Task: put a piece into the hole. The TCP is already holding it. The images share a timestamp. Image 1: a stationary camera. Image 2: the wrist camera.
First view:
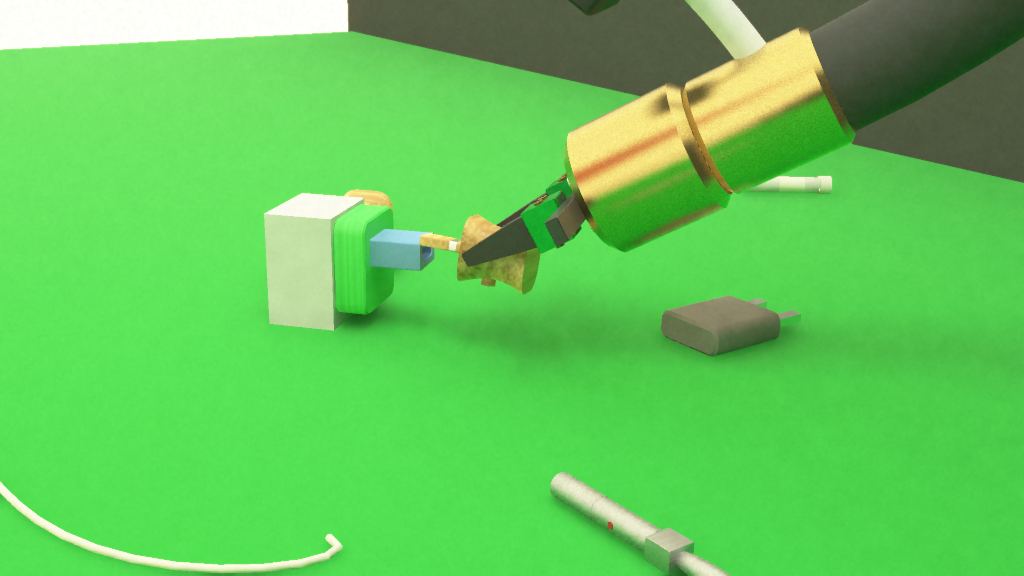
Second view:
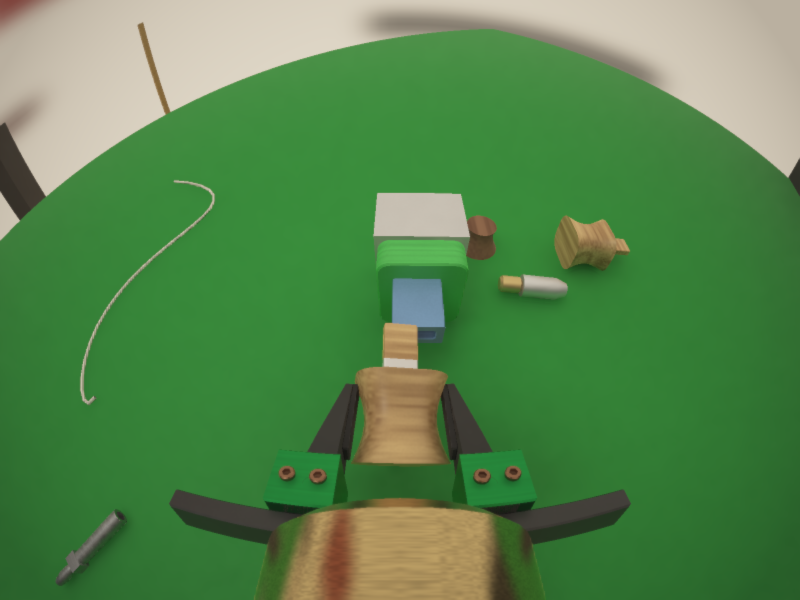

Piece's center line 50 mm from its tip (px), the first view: (526, 259)
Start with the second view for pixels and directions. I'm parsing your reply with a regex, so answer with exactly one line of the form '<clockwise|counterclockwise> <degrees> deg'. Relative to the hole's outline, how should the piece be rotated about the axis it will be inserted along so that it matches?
counterclockwise 10 deg
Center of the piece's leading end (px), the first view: (423, 239)
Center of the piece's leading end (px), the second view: (400, 326)
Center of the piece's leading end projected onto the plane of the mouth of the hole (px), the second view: (400, 324)
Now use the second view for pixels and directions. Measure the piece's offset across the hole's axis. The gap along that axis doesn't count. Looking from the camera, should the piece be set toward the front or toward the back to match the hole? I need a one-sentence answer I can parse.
It should be set toward the back.
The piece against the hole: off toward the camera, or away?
toward the camera
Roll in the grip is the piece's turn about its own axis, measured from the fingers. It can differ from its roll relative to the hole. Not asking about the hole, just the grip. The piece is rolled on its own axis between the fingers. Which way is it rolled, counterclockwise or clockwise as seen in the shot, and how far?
Clockwise, 10°
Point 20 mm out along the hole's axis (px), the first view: (467, 255)
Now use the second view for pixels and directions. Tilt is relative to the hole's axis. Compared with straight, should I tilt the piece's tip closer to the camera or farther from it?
Farther from the camera.
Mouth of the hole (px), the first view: (427, 251)
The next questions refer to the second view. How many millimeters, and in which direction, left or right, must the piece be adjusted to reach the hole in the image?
7 mm, right
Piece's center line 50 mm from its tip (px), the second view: (399, 456)
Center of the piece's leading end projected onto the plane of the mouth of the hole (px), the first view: (422, 238)
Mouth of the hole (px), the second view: (417, 335)
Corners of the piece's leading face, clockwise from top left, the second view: (385, 322), (416, 325), (414, 330), (384, 327)
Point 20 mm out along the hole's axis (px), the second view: (419, 380)
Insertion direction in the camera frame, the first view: [-0.97, -0.09, 0.24]
